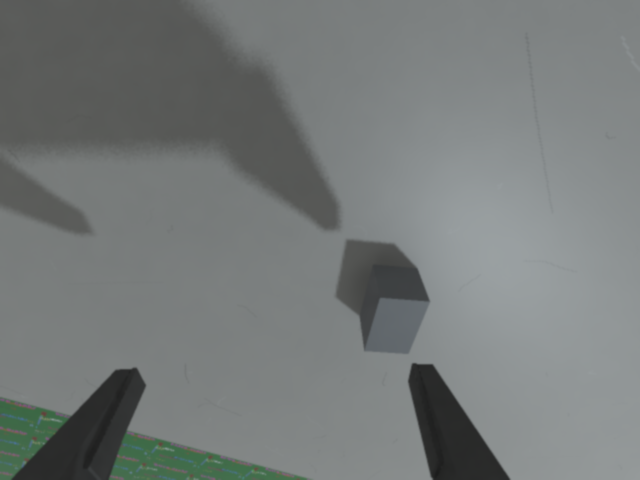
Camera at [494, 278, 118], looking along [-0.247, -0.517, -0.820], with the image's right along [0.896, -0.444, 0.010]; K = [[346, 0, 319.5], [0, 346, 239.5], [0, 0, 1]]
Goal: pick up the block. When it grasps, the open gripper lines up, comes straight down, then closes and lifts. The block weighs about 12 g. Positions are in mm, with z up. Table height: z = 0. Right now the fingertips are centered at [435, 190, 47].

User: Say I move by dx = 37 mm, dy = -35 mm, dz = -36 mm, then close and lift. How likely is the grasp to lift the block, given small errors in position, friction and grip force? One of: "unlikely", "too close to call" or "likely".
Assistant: likely

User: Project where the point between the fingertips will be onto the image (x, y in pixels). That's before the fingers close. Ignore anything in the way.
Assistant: [394, 321]
